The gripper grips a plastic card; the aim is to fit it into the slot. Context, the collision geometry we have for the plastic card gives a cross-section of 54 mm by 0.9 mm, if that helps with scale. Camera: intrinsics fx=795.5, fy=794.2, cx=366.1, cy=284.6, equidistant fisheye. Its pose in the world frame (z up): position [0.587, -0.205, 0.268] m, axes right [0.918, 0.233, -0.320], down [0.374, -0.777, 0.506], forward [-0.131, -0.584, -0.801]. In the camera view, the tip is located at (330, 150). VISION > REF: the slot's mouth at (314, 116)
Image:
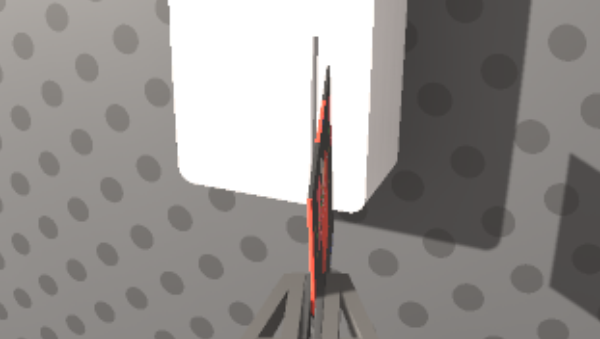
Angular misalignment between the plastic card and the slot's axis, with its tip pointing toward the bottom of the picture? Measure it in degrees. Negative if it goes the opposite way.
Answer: -1

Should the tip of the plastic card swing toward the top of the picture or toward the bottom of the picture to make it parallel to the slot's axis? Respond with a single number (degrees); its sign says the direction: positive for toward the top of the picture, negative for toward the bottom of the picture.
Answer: -1

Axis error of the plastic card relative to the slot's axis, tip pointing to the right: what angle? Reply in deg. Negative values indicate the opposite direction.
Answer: -19
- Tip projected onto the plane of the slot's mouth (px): (354, 125)

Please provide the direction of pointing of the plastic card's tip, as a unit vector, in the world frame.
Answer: [-0.31, -0.06, -0.95]
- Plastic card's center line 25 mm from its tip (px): (326, 186)

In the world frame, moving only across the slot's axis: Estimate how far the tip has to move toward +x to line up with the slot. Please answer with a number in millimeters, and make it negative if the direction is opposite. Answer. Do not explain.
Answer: -14
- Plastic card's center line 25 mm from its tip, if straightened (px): (297, 183)
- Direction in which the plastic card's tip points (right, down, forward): [0.00, -0.55, 0.84]

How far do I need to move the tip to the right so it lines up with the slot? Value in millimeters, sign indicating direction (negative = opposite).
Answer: -14

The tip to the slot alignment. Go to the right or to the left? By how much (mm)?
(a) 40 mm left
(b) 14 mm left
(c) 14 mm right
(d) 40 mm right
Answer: b
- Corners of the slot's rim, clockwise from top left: (313, 40), (317, 40), (315, 187), (311, 186)

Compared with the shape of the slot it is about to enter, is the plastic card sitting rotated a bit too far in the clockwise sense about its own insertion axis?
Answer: No

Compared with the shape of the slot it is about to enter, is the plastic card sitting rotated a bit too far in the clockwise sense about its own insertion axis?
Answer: No
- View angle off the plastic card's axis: 24°

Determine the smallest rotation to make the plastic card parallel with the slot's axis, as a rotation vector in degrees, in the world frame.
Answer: [4, -18, 0]

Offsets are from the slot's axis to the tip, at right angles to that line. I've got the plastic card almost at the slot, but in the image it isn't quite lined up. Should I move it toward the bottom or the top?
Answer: top
